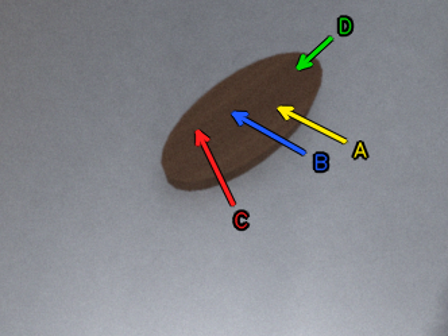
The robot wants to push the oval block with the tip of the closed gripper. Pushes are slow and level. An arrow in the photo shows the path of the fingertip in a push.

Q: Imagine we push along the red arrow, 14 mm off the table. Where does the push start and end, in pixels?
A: From [232, 203] to [197, 132]

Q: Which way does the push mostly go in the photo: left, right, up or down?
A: up

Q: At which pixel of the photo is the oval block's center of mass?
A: [241, 123]

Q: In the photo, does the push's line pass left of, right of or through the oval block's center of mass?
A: Left of it

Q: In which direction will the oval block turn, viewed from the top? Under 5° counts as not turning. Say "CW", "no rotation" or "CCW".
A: CW
